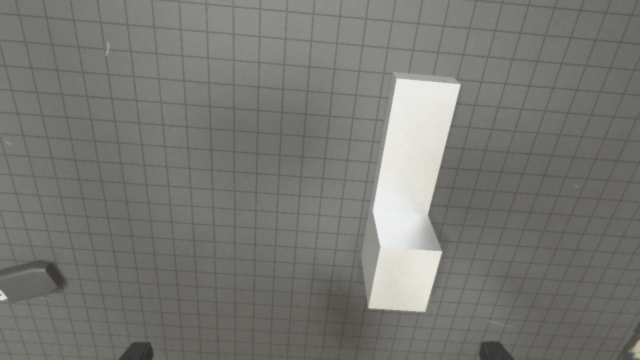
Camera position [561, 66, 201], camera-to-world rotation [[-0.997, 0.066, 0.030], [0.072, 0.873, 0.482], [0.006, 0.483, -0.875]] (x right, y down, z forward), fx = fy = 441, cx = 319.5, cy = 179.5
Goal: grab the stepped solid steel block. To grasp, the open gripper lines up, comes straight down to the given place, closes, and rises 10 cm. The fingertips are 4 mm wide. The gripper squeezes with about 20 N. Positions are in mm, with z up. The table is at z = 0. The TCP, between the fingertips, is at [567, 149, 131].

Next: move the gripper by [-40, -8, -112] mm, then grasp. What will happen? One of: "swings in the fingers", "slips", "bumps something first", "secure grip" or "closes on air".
closes on air

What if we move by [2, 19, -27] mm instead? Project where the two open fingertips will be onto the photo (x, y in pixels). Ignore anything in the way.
[189, 318] and [437, 318]

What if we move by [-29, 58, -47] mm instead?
[305, 349] and [501, 348]

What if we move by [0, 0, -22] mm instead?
[178, 283] and [454, 283]

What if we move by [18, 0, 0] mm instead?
[77, 352] and [403, 351]
